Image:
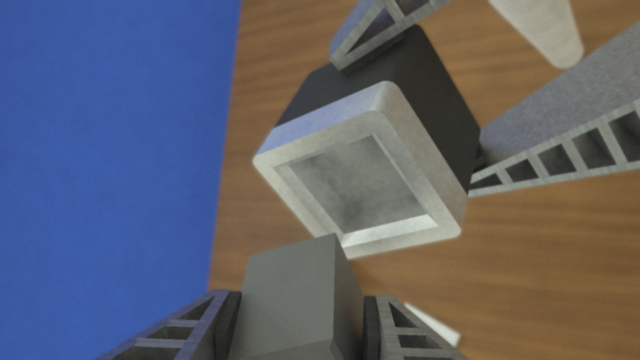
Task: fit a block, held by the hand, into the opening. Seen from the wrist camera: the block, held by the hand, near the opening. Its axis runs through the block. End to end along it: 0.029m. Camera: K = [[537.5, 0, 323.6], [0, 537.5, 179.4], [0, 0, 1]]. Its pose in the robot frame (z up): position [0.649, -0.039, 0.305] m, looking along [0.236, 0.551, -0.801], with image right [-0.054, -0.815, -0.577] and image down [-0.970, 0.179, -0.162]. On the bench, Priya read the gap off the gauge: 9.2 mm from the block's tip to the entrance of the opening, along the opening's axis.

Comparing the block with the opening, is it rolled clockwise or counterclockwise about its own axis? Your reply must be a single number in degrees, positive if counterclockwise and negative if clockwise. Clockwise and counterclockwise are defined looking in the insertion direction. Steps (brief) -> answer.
Across its leading end, its midline runs from (272, 283) to (346, 264)
Matched to the opening, that would run from (276, 289) to (342, 257)
So it's rolled about 14° clockwise
Answer: -14
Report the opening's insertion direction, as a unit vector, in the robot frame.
[0.78, 0.00, -0.63]
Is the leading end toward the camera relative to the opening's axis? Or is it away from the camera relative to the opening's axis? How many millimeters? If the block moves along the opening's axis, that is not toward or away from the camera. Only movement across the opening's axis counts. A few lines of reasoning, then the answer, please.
Leading end at (308, 274), opening at (353, 196)
Gap along the axis ≈ 9.2 mm
Pushed straight in, it lands at (322, 242)
Its miss has a component of 55.1 px away from the camera
Scale that way ≈ 2.99 px/mm
Offset = 55.1 / 2.99 = 18.4 mm
Answer: Away, 18.4 mm
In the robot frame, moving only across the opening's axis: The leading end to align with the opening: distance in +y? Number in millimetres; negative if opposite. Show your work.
Move right ≈ 2.3 mm, along [-0.44, -0.71, -0.55]
Move away from the camera ≈ -18.4 mm, along [-0.44, 0.71, -0.55]
y: 2.3 × -0.71 + -18.4 × 0.71 = -14.7 mm
Answer: -14.7
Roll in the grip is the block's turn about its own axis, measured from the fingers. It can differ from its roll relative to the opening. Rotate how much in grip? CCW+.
-21°
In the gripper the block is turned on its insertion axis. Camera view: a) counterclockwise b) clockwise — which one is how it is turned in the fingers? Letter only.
a
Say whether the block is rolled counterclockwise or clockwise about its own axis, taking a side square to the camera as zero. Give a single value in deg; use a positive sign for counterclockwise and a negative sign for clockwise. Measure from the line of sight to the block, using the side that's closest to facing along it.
+25
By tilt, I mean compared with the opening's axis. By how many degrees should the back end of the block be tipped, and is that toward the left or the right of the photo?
13°, toward the left.
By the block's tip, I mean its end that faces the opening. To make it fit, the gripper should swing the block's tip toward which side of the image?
Right
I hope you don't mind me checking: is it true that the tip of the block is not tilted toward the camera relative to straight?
Yes
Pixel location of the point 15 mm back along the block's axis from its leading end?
(304, 327)
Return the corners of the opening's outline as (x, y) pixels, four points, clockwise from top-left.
(284, 171), (369, 141), (425, 221), (341, 240)
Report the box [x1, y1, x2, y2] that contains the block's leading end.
[256, 234, 359, 310]
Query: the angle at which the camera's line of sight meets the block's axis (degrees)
42°
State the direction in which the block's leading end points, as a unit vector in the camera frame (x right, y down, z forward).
[0.03, -0.54, 0.84]
